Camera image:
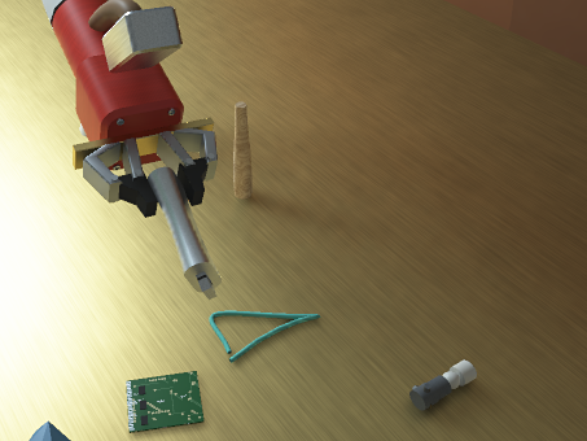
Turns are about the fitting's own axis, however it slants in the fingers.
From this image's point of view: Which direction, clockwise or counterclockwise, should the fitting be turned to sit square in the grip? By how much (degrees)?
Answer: Clockwise, 27 degrees
